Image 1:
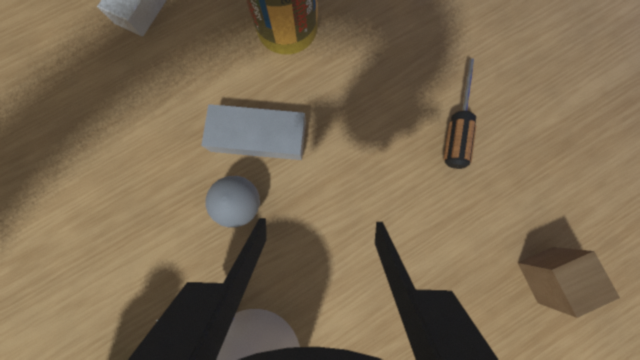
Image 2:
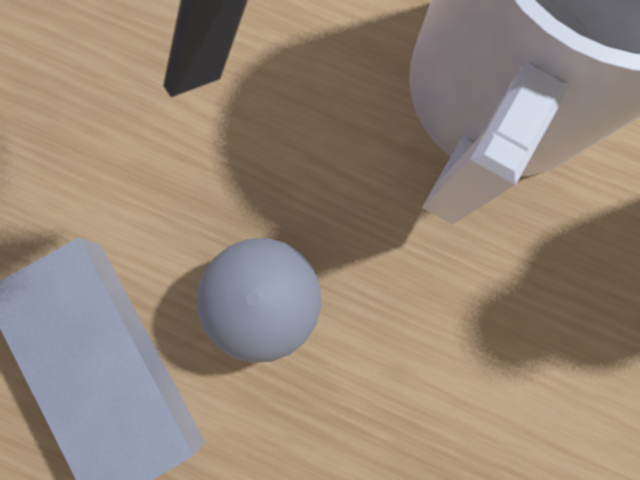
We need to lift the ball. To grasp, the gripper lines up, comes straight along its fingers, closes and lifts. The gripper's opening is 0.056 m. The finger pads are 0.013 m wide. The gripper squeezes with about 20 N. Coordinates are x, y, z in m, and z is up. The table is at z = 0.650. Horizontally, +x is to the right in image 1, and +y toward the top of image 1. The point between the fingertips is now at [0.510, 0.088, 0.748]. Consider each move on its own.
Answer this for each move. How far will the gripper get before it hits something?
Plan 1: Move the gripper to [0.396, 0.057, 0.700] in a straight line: About 0.114 m
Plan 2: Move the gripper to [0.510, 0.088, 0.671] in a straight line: All the way
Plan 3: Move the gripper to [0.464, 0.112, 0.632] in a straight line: About 0.070 m
